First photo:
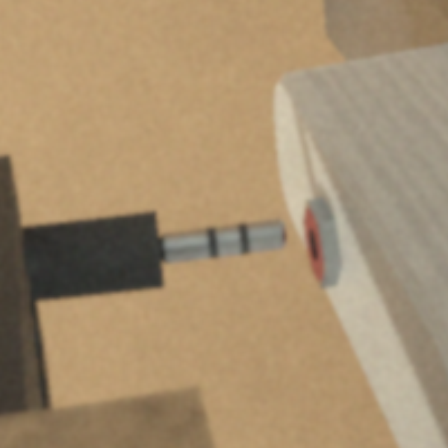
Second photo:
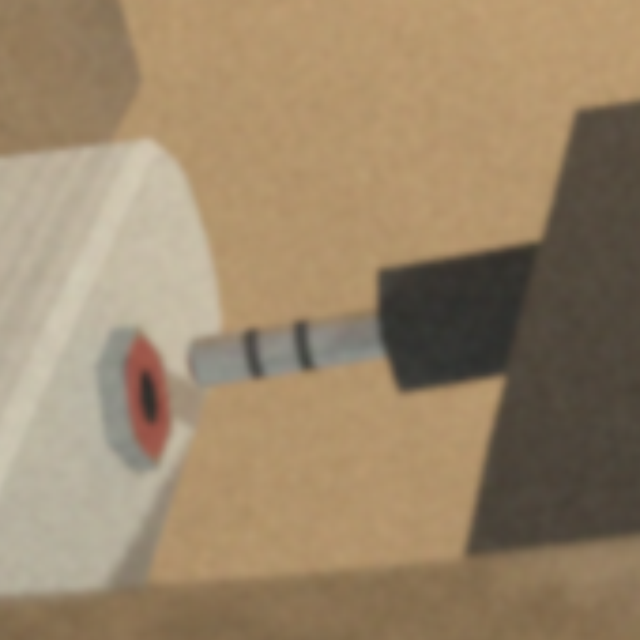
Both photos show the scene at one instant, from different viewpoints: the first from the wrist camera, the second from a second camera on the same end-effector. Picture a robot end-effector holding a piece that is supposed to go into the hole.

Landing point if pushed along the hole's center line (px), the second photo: [158, 367]
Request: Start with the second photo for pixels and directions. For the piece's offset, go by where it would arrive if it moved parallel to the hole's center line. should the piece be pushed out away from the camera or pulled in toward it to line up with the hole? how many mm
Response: pulled in toward the camera, 2.9 mm
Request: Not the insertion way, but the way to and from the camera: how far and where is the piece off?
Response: 2.9 mm too far from the camera
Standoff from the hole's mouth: 2.4 mm
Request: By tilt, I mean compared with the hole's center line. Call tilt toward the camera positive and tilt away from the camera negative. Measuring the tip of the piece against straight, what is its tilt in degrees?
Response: +4°
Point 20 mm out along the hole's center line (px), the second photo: [437, 365]
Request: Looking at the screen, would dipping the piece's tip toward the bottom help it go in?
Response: No
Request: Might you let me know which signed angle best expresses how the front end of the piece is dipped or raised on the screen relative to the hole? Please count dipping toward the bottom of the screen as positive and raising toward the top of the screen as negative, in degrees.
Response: +3°
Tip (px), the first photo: [285, 233]
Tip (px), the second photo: [191, 363]
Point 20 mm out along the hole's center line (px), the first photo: [132, 276]
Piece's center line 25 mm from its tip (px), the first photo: [62, 260]
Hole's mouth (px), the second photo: [148, 397]
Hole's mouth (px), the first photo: [313, 244]
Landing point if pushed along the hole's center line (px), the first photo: [305, 229]
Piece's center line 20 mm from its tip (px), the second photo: [477, 316]
